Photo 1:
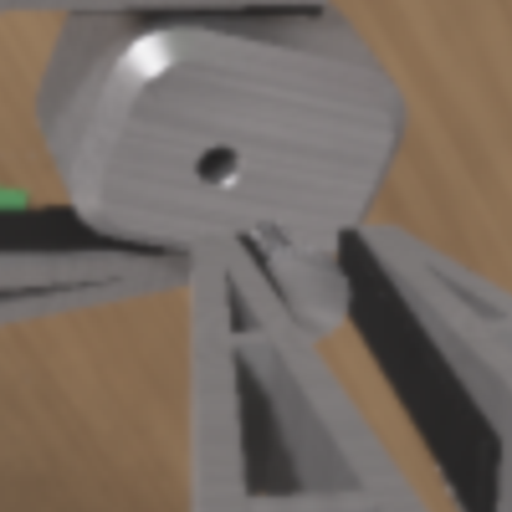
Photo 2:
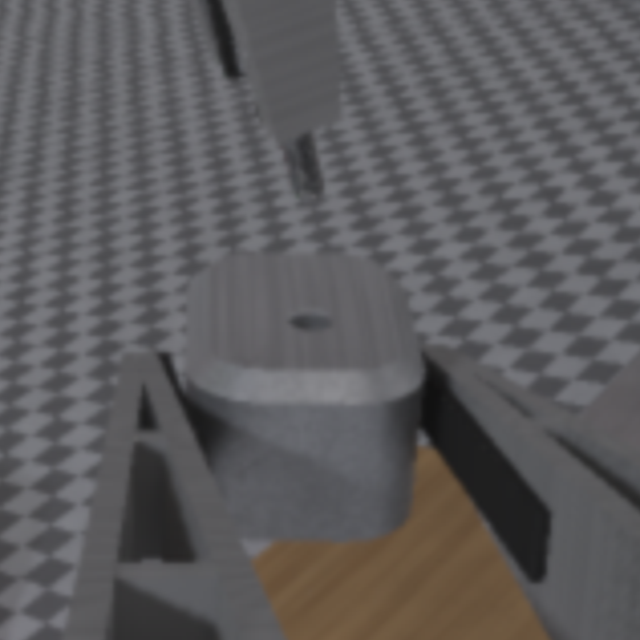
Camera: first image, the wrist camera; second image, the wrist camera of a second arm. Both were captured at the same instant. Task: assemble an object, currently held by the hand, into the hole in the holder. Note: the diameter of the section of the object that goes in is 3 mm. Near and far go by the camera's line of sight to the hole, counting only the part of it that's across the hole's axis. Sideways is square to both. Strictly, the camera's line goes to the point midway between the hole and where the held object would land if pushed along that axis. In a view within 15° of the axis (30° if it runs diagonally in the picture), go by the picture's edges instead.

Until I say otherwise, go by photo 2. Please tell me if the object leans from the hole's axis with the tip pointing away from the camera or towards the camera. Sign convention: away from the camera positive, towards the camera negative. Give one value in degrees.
14
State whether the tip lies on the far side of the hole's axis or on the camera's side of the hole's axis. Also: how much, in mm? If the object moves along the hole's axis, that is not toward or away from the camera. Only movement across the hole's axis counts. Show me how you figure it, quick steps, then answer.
Photo 2: tip at (308, 190), hole at (310, 319)
Photo 1: tip at (269, 236), hole at (219, 166)
Let g be the gap along the axis, d the offset away from photo 2's camera, and s the offset to the right in photo 2
s ≈ -0.8 mm
In photo 2 it looks 11.2 mm out along the axis: 0.9 g + 0.43 d = 11.2
In photo 1 it looks 0.8 mm across the axis (right is positive): 0.63 d - 0.77 s = 0.8
Solving: g = 12.3 mm, d = 0.3 mm
Answer: 0.3 mm to the far side
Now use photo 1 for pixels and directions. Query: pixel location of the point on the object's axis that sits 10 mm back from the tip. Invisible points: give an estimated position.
(290, 274)
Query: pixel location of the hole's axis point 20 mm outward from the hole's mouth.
(289, 295)
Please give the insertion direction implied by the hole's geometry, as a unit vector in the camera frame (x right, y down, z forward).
[-0.17, -0.43, 0.89]
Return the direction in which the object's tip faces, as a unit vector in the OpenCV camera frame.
[-0.02, -0.17, 0.99]
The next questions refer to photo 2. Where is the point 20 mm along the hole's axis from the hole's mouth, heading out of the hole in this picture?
(320, 109)
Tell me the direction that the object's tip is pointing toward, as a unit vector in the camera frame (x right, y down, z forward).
[0.26, 0.82, 0.51]
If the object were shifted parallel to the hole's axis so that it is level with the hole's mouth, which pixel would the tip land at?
(302, 317)
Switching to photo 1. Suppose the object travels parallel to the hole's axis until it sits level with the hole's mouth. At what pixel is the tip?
(227, 160)
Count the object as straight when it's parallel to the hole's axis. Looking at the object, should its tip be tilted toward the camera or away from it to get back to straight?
toward
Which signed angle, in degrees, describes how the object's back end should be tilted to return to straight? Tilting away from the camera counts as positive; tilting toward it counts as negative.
+18°
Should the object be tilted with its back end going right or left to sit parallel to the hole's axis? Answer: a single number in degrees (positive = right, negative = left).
0
